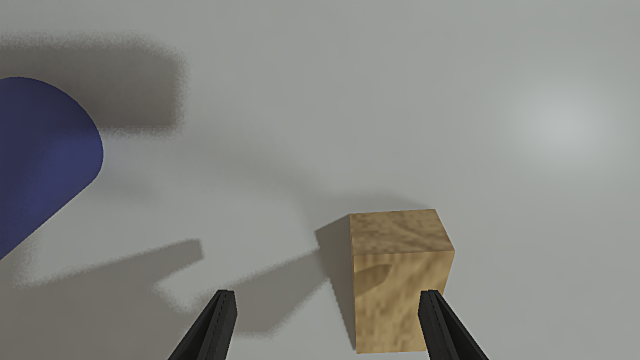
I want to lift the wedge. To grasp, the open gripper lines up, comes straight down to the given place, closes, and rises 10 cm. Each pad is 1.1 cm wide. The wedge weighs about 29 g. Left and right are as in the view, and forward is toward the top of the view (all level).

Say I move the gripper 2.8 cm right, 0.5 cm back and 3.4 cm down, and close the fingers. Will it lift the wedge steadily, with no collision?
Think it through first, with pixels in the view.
Open fingertips: (323, 250) and (468, 250)
Their height above the table: 1.3 cm
Way in: clear.
The fingers overlap it by 1.4 cm from their tips.
Width at the pads: 3.6 cm
Once gripped, the pads press on it head-on.
Weight: about 29 g
Center of mass: (394, 282), 2.1 cm horizontally from the middle of where it's gripped
The pads can hold that.
Answer: Yes.
